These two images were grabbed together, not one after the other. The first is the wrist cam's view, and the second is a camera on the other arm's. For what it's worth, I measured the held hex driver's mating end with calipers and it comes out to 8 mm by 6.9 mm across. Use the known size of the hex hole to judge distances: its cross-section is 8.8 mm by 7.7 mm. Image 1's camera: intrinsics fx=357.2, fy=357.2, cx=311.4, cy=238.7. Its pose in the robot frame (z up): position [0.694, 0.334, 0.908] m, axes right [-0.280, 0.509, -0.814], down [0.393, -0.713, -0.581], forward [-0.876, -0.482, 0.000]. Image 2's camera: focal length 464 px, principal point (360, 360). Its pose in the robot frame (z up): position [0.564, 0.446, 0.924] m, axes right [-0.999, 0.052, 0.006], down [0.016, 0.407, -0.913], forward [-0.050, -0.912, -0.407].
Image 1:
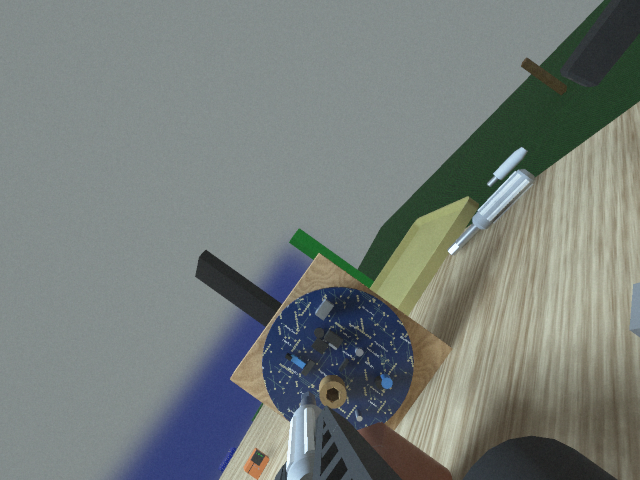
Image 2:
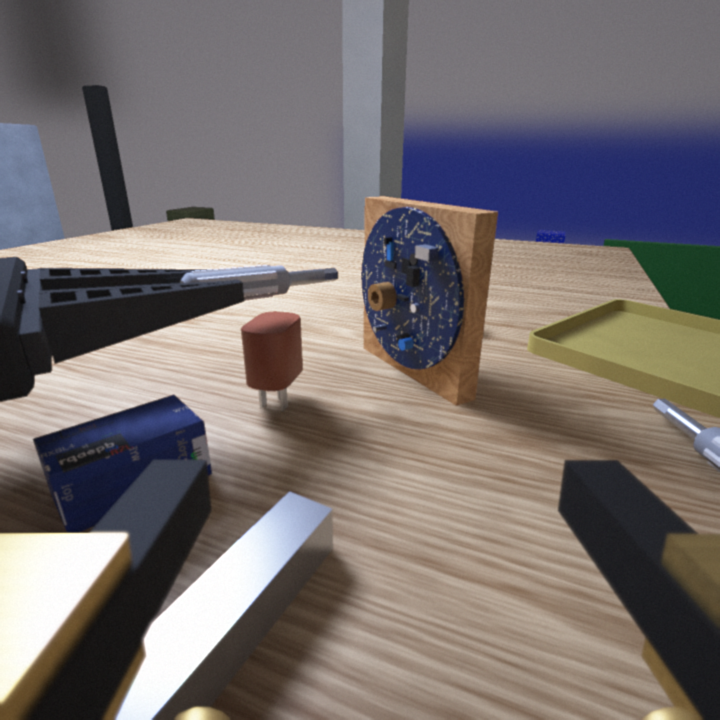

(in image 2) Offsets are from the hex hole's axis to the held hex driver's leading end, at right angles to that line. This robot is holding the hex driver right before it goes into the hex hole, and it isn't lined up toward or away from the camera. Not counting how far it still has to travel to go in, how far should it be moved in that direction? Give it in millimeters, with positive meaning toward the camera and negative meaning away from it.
-4.9 mm
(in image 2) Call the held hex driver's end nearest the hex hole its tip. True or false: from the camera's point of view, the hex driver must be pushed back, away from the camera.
True
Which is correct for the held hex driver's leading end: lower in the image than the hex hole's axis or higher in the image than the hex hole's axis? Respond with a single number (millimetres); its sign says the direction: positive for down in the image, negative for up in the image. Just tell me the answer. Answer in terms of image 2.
-17.2
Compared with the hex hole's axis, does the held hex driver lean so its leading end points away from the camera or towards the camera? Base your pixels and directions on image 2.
away
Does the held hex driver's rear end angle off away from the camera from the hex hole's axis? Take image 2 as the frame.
no
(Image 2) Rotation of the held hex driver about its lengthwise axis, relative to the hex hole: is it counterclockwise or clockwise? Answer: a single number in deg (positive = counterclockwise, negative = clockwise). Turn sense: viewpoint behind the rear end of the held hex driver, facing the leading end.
0.0
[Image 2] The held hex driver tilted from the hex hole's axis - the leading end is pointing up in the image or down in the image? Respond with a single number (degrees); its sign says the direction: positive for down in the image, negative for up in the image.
1.1
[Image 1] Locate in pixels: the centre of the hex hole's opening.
(333, 395)
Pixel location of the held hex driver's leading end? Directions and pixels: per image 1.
(307, 398)
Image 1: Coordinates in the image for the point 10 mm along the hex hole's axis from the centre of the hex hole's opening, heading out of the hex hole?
(334, 402)
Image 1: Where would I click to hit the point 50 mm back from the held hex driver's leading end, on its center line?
(310, 436)
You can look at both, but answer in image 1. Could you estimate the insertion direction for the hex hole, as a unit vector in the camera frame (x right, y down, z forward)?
[0.00, 0.00, 1.00]
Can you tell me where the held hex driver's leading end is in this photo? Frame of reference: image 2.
(335, 274)
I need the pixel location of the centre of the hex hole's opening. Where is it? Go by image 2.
(374, 297)
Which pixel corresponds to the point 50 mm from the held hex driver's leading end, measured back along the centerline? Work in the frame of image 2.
(256, 282)
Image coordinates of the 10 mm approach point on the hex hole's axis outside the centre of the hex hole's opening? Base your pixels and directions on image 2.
(361, 300)
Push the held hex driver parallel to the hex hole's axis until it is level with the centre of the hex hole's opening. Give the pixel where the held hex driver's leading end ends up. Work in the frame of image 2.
(375, 268)
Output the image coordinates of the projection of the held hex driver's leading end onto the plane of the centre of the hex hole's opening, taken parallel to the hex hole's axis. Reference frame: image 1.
(308, 378)
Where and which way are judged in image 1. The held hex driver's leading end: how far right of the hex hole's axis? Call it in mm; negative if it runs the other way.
-14.1
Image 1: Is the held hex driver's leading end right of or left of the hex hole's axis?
left
